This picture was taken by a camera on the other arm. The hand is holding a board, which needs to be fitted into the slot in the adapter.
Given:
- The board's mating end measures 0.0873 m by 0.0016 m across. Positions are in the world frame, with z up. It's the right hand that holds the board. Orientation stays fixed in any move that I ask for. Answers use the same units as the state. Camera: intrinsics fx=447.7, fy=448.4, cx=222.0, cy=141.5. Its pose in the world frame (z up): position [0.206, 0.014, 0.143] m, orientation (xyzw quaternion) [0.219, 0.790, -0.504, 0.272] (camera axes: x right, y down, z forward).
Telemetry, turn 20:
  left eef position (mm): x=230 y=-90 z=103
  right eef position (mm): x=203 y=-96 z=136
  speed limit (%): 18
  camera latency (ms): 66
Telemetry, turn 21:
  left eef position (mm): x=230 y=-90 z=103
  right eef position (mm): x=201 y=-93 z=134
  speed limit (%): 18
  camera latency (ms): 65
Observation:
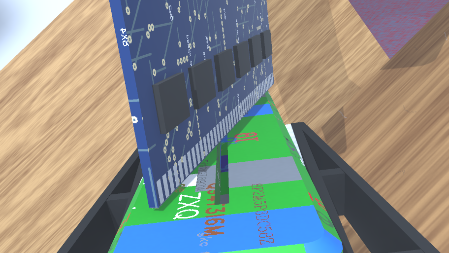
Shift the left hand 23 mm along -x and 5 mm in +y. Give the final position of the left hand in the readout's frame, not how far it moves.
x=207 y=-85 z=103
